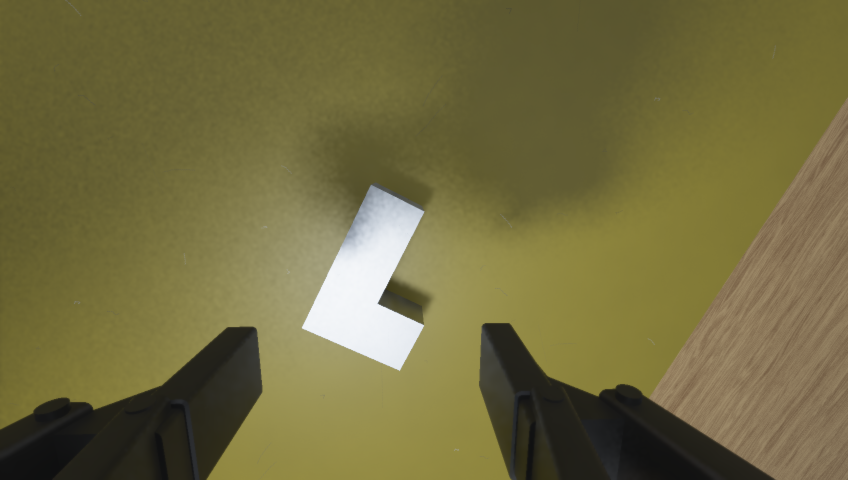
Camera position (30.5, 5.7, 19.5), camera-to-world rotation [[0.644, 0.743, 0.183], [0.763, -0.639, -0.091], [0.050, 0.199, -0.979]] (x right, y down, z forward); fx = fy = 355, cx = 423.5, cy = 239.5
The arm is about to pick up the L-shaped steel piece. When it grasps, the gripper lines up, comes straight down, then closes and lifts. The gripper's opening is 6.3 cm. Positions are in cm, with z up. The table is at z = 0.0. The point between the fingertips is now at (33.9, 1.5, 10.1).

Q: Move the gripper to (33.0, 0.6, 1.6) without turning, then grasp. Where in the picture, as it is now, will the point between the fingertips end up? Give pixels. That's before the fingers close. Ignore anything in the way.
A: (362, 269)

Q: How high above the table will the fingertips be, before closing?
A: 1.6 cm

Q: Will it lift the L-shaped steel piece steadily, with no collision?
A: Yes.

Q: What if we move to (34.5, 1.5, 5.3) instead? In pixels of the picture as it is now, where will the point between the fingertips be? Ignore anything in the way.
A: (392, 307)

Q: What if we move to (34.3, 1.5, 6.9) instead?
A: (385, 320)

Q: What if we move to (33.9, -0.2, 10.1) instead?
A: (329, 392)
